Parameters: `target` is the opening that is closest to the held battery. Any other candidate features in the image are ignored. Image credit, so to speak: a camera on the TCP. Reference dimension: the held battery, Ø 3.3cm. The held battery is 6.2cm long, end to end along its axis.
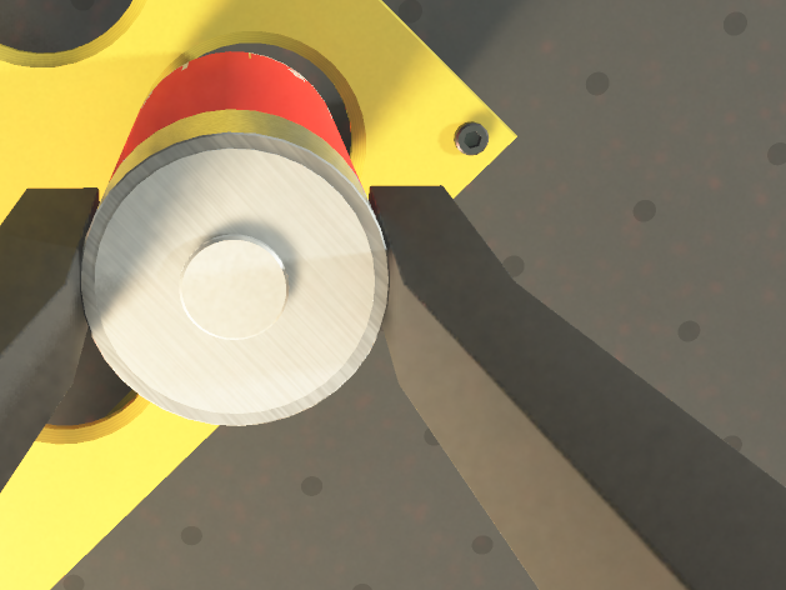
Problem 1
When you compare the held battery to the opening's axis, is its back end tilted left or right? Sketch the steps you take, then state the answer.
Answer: Leading end at (233, 155)
50 mm back along its center line: (233, 253)
If it were straight, that would be at (251, 243)
The difference has a component of 17.3 px left
At about 8.68 px/mm, that's 17.3 / 8.68 = 2.0 mm
Its back end leans asin(2.0 / 50) = 2° that way, so its leading end points right
Answer: left
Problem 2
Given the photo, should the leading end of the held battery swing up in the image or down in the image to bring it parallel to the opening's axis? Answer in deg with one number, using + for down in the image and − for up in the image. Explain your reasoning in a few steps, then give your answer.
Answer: Leading end at (233, 155)
50 mm back along its center line: (233, 253)
If it were straight, that would be at (251, 243)
The difference has a component of 10.4 px down in the image
At about 8.35 px/mm, that's 10.4 / 8.35 = 1.2 mm
Its back end leans asin(1.2 / 50) = 1° that way, so its leading end points up in the image
Answer: 1
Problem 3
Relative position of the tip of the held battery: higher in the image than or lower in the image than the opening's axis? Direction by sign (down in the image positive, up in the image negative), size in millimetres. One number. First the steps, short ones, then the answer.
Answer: Leading end at (233, 155), opening at (250, 147)
Gap along the axis ≈ 4.4 mm
Pushed straight in, it lands at (232, 149)
Its miss has a component of 2.3 px down in the image
Scale that way ≈ 6.07 px/mm
Offset = 2.3 / 6.07 = 0.4 mm
Answer: 0.4
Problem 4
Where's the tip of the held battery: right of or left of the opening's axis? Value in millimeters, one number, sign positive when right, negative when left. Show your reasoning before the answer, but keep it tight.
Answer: Leading end at (233, 155), opening at (250, 147)
Gap along the axis ≈ 4.4 mm
Pushed straight in, it lands at (232, 149)
Its miss has a component of 17.6 px left
Scale that way ≈ 6.18 px/mm
Offset = 17.6 / 6.18 = 2.8 mm
Answer: -2.8
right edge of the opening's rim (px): (353, 147)
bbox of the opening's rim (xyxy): [147, 44, 352, 246]
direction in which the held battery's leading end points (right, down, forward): [0.03, -0.26, 0.97]
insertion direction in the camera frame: [-0.01, -0.24, 0.97]
